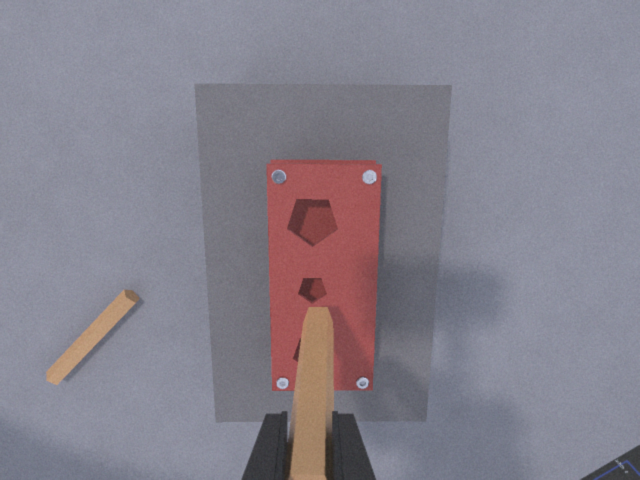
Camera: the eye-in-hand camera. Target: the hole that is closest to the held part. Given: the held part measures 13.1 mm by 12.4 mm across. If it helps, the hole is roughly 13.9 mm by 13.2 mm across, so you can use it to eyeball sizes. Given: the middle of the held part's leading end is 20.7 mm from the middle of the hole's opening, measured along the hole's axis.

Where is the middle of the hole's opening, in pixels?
[312, 289]

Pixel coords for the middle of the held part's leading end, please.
[318, 318]

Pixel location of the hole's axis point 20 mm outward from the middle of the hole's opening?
[312, 306]

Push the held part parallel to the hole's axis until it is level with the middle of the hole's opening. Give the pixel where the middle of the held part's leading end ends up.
[317, 300]

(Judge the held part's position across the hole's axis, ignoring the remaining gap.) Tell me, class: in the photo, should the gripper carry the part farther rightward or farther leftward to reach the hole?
It should carry it farther leftward.

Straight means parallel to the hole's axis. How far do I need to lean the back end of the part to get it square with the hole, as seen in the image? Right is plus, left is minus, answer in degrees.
2°

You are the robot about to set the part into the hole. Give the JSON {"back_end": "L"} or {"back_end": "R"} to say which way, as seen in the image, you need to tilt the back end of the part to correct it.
{"back_end": "R"}

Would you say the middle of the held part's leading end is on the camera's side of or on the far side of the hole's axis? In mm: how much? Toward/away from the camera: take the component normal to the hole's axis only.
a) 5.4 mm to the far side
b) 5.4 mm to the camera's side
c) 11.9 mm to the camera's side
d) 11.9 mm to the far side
a

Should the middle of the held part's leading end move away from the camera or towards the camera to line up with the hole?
towards

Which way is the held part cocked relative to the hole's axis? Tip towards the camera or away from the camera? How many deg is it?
towards, 2°

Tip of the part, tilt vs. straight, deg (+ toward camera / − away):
2°

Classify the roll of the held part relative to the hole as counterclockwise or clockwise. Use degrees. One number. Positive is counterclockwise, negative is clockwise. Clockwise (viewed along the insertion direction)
0
